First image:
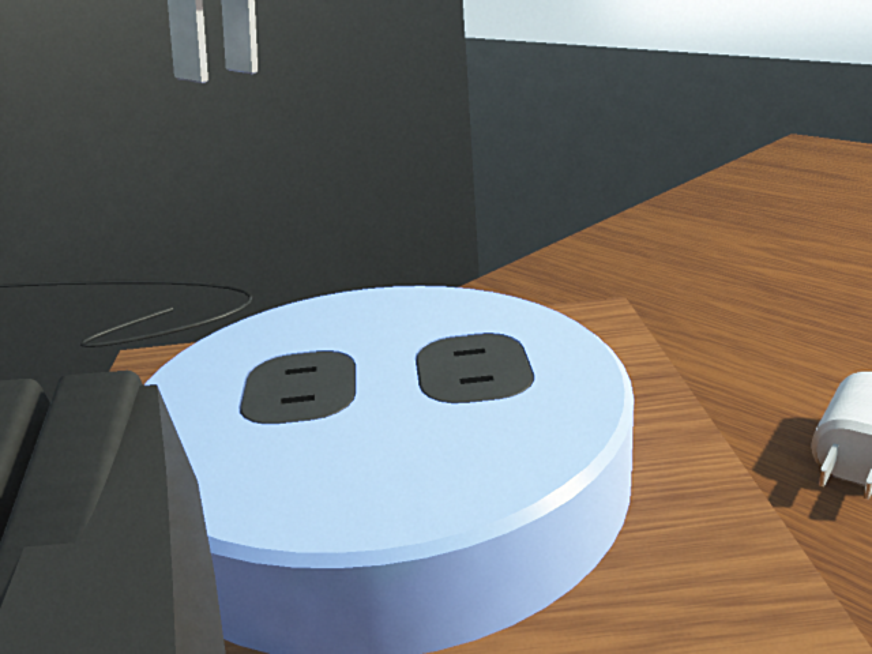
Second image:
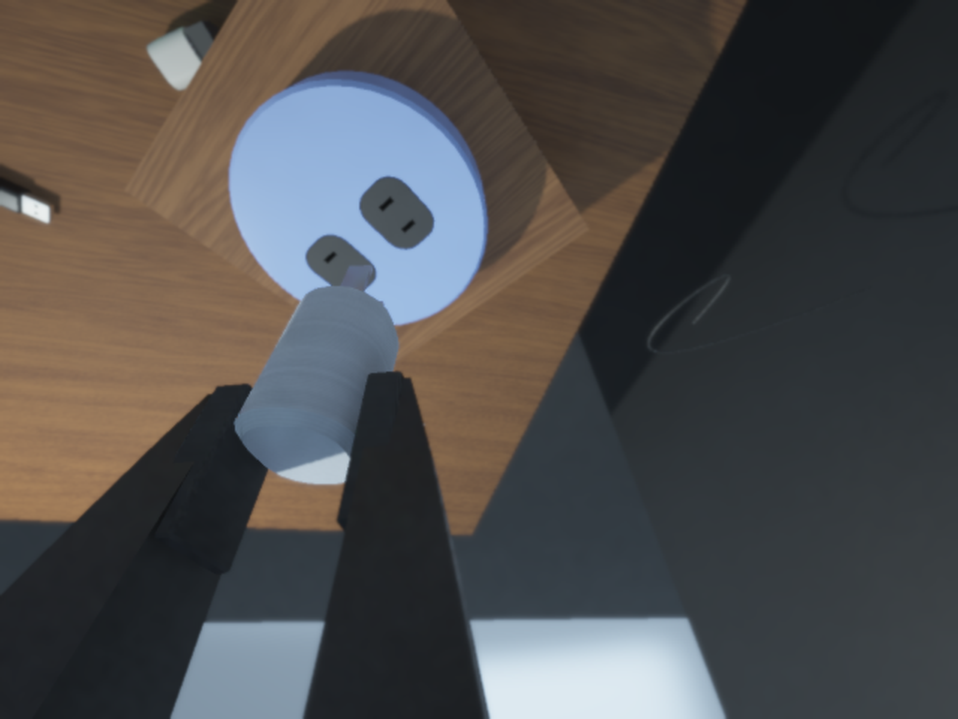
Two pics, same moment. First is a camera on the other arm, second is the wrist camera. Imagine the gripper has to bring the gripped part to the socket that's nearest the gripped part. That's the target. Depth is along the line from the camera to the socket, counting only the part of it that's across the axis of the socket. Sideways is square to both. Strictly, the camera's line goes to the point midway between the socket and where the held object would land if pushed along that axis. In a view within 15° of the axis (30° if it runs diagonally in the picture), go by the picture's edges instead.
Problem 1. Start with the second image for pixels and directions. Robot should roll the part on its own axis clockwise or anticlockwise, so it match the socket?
anticlockwise
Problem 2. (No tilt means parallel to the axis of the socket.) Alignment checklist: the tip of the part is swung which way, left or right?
right
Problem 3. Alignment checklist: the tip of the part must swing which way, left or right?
left
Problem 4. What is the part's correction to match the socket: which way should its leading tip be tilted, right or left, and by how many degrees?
Left, 3 degrees
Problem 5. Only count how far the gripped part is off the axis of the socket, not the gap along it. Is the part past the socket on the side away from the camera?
No
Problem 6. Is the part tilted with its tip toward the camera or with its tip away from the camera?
It's tilted 6° with its tip toward the camera.
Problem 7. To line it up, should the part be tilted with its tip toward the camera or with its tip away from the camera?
Tilt it 6° with its tip away from the camera.
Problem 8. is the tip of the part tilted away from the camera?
no
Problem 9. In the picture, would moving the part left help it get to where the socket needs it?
No
